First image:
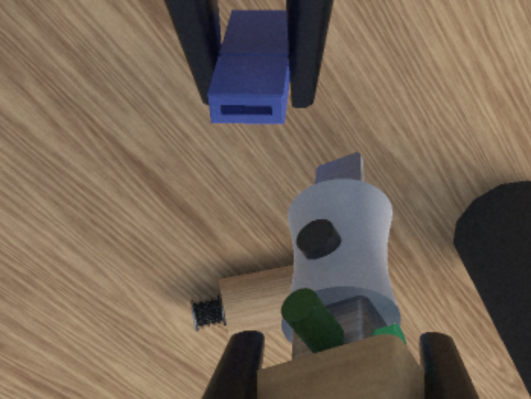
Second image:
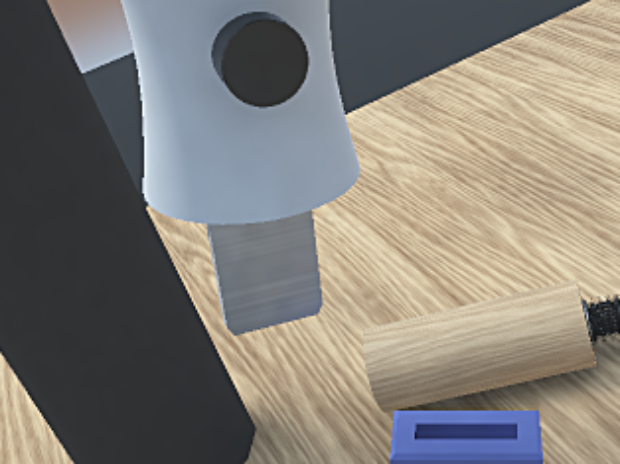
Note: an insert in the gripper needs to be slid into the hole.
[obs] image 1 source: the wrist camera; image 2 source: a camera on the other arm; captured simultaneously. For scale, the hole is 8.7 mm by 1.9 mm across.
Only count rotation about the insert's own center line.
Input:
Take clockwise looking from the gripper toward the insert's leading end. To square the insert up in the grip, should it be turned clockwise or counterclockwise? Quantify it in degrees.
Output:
Clockwise, 26°
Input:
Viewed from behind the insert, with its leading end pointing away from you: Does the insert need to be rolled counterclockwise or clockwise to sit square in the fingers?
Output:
Clockwise
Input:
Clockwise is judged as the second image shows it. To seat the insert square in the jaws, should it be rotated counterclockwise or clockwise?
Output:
Clockwise
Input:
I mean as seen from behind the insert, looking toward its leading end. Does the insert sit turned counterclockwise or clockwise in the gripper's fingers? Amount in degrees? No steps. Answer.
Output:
Counterclockwise, 26°
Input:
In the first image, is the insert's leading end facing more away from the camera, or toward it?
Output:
Away
